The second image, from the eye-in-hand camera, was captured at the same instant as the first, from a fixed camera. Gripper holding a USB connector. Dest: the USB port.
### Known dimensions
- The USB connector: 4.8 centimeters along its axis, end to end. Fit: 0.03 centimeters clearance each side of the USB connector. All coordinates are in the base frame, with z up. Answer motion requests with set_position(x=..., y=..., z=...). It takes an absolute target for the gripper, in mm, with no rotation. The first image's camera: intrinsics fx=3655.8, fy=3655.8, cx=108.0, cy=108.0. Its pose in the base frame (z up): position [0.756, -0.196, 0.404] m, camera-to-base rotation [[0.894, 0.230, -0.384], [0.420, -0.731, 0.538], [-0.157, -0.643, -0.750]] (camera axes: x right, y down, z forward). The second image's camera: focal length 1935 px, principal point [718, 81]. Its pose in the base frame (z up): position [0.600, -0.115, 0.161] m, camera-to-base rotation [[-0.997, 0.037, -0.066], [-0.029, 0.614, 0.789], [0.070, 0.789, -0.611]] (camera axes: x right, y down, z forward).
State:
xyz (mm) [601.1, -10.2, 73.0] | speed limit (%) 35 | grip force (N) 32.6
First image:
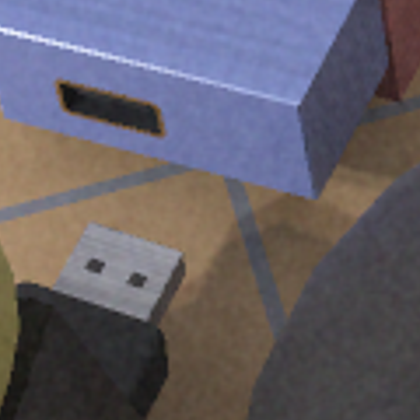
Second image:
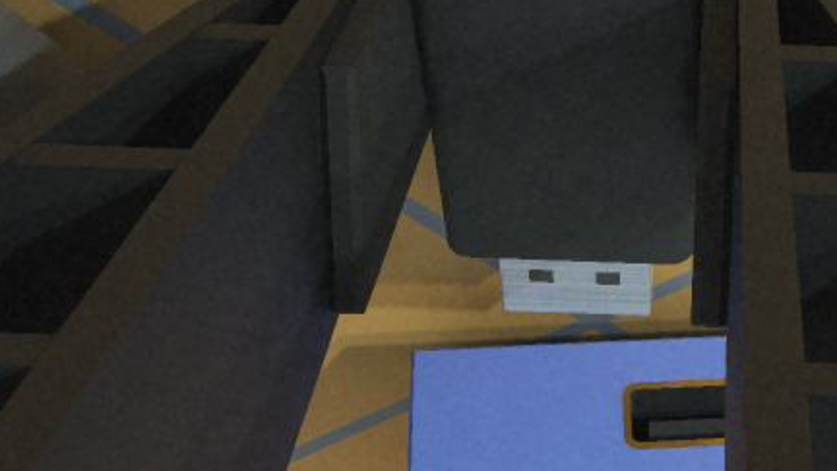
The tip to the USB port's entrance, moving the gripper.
set_position(x=590.7, y=5.5, z=76.3)
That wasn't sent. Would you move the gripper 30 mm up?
set_position(x=601.1, y=-10.2, z=103.0)
